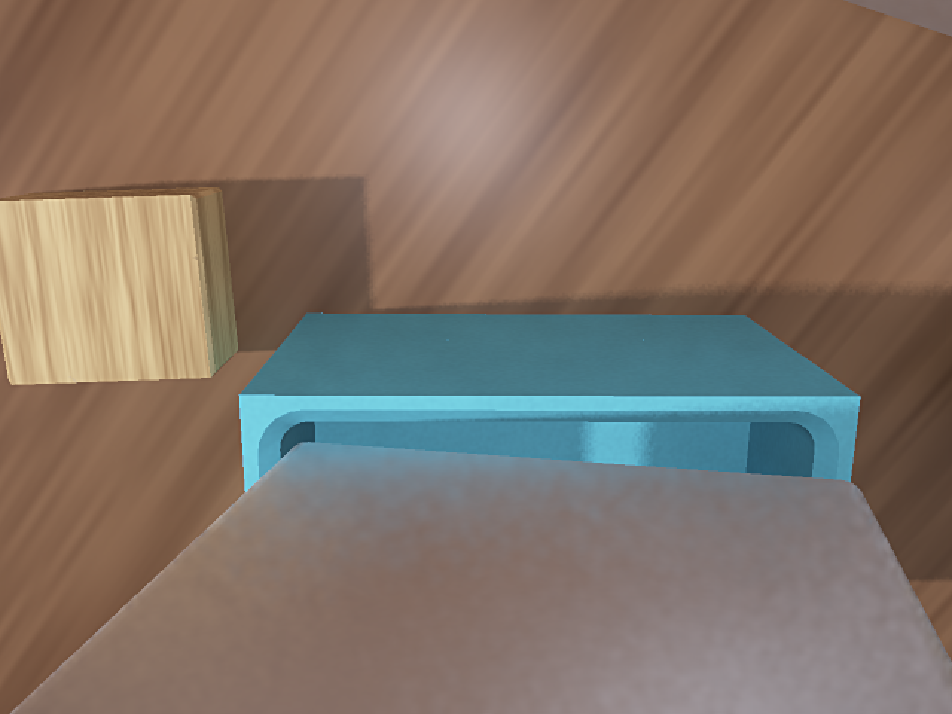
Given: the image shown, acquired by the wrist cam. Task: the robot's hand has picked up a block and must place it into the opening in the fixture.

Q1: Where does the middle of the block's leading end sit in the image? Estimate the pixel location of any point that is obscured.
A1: (557, 620)
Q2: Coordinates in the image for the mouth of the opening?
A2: (547, 588)
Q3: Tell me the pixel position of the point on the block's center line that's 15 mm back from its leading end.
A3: (541, 706)
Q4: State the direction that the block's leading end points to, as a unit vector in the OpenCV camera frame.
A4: [0.17, -0.27, 0.95]
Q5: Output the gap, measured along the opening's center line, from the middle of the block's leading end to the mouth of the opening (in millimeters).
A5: 7.3 mm
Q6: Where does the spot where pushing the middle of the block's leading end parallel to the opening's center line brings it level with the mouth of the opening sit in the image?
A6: (551, 587)
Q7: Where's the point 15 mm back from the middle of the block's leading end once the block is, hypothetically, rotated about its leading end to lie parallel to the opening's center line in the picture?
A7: (573, 706)
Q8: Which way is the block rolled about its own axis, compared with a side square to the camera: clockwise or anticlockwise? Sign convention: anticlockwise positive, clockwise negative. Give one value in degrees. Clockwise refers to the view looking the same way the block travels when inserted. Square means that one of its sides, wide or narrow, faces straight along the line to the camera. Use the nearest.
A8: 8.1
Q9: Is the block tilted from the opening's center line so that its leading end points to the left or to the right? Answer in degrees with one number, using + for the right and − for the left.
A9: 11.2
